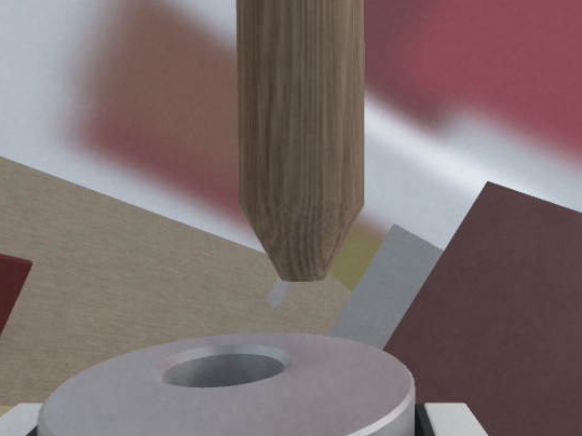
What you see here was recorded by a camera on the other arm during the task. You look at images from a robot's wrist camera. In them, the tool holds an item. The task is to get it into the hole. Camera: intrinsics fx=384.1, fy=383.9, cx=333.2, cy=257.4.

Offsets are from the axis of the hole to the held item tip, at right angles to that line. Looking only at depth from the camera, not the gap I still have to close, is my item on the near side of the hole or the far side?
It's on the near side.
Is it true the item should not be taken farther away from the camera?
No
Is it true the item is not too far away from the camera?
Yes
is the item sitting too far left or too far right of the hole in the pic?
too far right
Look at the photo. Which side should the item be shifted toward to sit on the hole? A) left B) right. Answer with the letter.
A
